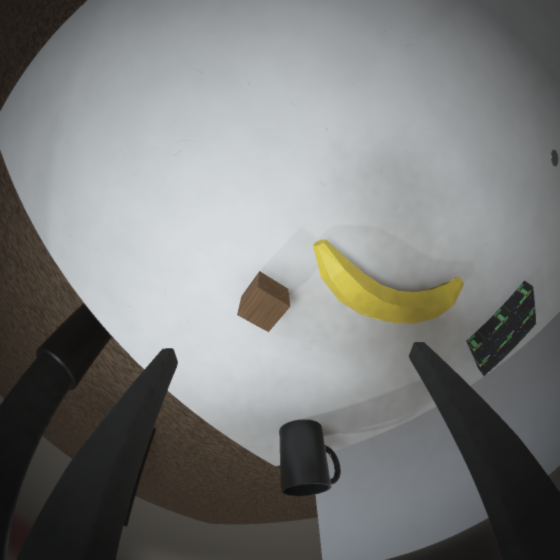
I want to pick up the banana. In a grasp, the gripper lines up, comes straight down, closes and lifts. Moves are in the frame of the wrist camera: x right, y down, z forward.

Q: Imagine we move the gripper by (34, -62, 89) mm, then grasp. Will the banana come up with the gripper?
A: No.

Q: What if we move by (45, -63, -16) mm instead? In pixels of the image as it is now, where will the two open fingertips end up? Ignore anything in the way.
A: (275, 200) and (495, 220)

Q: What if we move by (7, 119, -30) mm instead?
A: (208, 555) and (399, 540)

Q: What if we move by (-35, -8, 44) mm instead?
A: (153, 320) and (326, 321)

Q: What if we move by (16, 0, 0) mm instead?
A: (209, 358) and (436, 346)
